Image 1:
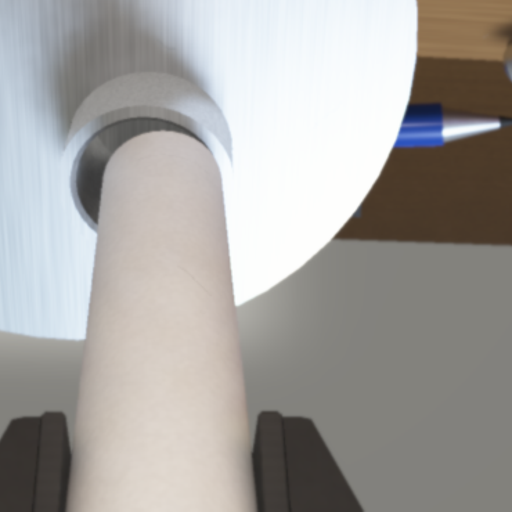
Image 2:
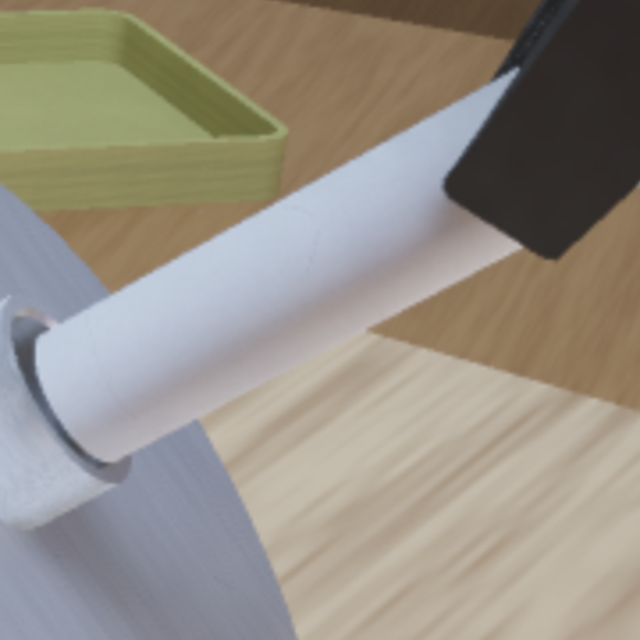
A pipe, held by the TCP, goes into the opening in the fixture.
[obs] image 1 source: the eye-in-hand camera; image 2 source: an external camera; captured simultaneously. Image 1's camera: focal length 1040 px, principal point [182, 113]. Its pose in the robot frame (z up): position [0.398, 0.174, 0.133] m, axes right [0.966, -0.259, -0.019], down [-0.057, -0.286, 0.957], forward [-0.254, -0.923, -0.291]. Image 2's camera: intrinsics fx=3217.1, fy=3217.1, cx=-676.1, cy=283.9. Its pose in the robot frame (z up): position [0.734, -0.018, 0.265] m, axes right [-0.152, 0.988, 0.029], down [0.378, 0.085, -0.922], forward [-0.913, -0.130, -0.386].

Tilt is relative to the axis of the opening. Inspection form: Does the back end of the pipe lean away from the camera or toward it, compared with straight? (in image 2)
The back end leans 2° toward the camera.
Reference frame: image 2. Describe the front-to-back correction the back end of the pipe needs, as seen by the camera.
Leaning away from the camera
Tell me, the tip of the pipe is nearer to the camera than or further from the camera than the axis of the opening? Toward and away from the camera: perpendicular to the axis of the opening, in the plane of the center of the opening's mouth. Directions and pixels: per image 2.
nearer
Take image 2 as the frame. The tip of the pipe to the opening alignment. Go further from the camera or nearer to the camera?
further
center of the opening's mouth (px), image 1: [145, 185]
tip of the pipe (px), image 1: [162, 185]
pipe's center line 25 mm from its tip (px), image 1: [162, 276]
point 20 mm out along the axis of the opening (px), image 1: [137, 255]
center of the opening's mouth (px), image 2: [67, 388]
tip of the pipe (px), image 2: [79, 397]
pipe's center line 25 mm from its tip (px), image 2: [248, 305]
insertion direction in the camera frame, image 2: [-0.71, 0.48, 0.52]
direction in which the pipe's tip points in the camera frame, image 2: [-0.69, 0.47, 0.55]
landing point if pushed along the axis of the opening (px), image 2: [68, 403]
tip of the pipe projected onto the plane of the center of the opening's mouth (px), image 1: [163, 179]
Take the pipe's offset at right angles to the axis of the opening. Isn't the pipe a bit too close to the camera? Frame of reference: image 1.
Yes
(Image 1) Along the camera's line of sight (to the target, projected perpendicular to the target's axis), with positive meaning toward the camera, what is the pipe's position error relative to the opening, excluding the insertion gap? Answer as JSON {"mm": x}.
{"mm": 1.4}
